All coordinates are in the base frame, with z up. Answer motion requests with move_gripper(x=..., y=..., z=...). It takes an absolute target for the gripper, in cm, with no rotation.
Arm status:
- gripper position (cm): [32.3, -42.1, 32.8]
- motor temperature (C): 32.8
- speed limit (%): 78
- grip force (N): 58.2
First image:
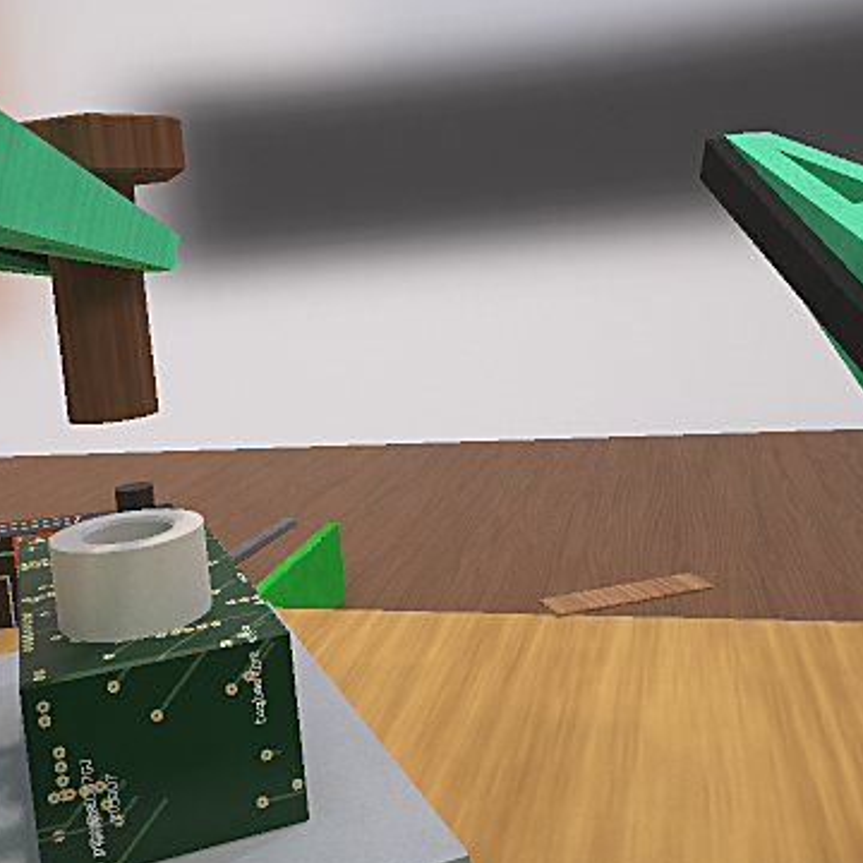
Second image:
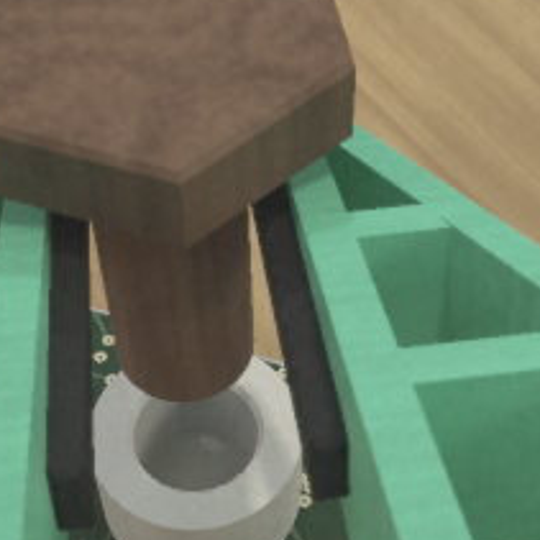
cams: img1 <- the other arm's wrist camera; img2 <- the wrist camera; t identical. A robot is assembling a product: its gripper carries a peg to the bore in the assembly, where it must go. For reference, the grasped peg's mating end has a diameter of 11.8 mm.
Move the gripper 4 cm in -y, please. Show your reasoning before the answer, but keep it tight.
Now at [32.3, -42.1, 32.8]
Move by [0.0, -4.0, 0.0]
x: 32.3 + 0.0 = 32.3
y: -42.1 - 4.0 = -46.1
z: 32.8 + 0.0 = 32.8
So: move_gripper(x=32.3, y=-46.1, z=32.8)
